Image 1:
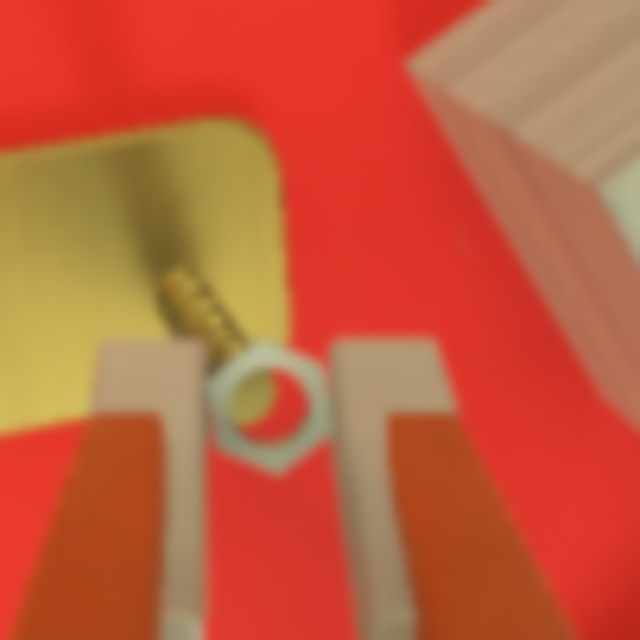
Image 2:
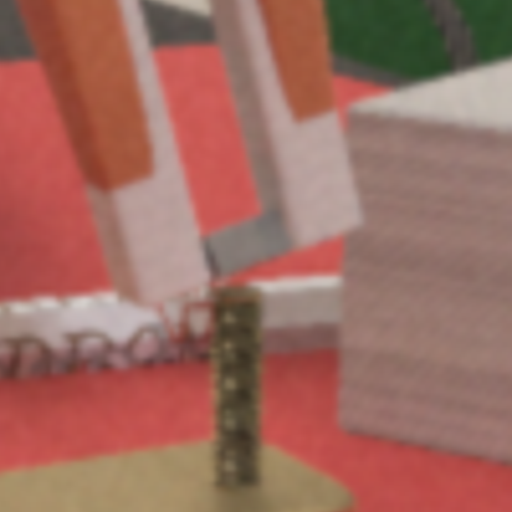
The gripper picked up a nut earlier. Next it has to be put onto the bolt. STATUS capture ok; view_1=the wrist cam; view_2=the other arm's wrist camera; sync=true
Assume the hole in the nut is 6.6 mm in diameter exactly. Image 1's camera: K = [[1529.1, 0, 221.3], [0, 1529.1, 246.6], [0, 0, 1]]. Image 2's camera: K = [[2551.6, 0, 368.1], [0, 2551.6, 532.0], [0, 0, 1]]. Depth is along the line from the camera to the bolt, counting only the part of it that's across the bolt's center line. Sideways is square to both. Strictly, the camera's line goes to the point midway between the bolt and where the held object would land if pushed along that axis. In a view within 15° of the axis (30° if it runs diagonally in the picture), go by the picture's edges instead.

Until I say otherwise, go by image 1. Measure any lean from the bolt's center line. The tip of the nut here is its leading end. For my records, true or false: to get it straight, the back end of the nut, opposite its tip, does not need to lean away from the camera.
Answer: False

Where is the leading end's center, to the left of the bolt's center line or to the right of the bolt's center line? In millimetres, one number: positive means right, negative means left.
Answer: 1.4

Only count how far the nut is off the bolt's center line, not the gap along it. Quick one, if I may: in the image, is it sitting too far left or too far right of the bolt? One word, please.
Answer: right

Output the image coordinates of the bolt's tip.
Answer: [245, 395]

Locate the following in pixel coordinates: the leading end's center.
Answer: [267, 401]

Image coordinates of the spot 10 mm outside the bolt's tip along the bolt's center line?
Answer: [279, 450]

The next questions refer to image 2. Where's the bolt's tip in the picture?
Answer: [238, 290]

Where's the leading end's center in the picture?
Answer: [248, 269]

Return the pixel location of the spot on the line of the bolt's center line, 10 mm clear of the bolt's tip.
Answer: [238, 201]

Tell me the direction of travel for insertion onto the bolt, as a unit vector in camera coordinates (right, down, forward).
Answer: [-0.02, 0.94, 0.33]

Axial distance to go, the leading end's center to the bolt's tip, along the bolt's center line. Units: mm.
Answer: 2.2 mm

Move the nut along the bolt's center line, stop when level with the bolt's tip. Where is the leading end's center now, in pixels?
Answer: [248, 288]

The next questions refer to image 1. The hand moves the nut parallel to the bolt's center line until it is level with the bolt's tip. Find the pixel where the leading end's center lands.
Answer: [260, 390]
